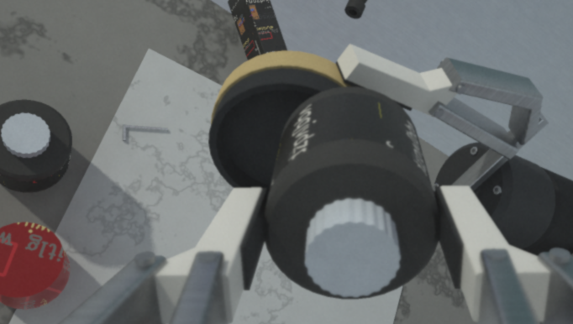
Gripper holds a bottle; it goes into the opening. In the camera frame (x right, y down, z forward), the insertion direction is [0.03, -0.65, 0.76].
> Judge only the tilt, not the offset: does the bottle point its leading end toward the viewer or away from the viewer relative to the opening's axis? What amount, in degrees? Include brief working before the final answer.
If it were straight, the bottle would be seen about 38° from end-on
It's seen about 27° from end-on
Its back end leans 38 - 27 = 11° toward the viewer, so its leading end points away from the viewer
Answer: 11° away

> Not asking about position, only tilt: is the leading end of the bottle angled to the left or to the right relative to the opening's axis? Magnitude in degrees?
1° left

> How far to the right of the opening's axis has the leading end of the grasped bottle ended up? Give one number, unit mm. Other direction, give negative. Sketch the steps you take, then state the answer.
Leading end at [349, 150], opening at [288, 152]
Gap along the axis ≈ 15.6 mm
Pushed straight in, it lands at [350, 127]
Its miss has a component of 58.4 px to the right
Scale that way ≈ 2.36 px/mm
Offset = 58.4 / 2.36 = 24.7 mm
Answer: +24.7

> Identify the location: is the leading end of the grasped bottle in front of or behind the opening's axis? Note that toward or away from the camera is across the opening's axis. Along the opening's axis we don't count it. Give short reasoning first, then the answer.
Leading end at [349, 150], opening at [288, 152]
Gap along the axis ≈ 15.6 mm
Pushed straight in, it lands at [350, 127]
Its miss has a component of 31.9 px toward the viewer
Scale that way ≈ 1.89 px/mm
Offset = 31.9 / 1.89 = 16.9 mm
Answer: In front

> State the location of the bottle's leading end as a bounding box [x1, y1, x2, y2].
[285, 90, 413, 203]

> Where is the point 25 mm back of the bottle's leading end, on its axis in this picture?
[350, 182]

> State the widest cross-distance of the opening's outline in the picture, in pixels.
146

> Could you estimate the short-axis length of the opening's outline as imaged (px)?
113

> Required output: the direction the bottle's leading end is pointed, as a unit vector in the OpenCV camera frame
[-0.01, -0.50, 0.87]

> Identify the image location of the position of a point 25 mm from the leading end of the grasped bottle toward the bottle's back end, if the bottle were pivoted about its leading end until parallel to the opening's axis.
[347, 192]

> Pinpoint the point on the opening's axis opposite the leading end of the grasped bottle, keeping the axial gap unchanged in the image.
[284, 175]
